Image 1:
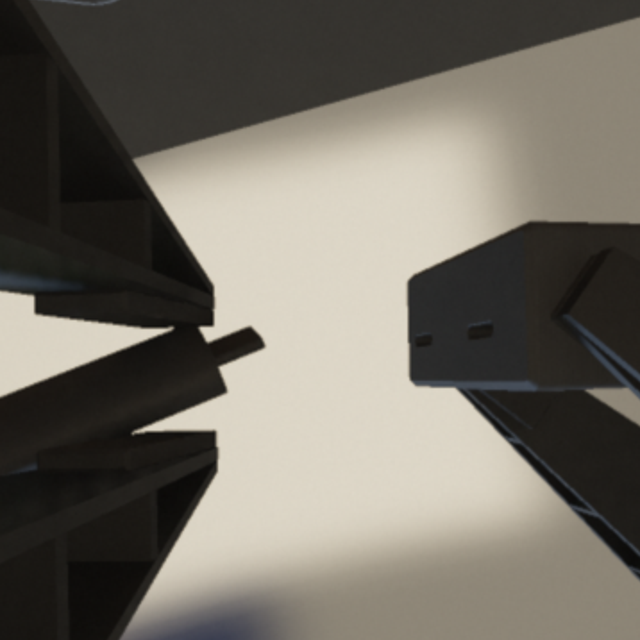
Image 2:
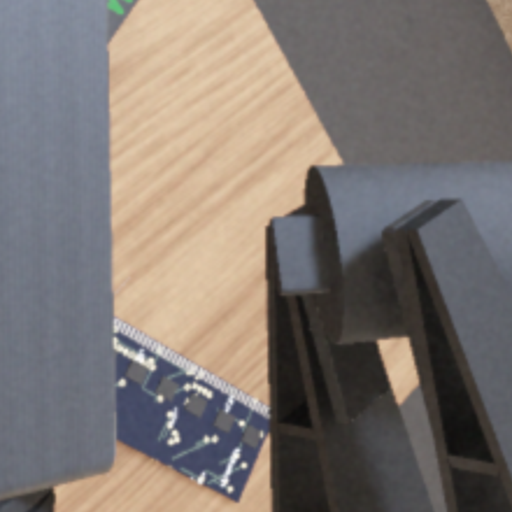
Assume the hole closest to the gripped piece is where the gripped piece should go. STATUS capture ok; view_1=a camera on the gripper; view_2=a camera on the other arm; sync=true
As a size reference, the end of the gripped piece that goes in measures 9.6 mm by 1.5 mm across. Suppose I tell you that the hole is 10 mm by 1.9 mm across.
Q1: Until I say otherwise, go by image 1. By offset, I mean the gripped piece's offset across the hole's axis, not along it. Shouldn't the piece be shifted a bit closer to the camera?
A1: Yes
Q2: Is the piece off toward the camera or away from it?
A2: away
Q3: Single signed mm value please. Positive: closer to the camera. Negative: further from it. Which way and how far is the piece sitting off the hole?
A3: -2
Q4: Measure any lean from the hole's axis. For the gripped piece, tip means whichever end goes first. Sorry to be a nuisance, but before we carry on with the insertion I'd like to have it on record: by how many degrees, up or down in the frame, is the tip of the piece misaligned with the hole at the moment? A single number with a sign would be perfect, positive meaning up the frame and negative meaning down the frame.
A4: +21°
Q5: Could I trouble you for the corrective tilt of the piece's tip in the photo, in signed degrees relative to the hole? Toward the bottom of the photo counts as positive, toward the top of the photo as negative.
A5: +21°
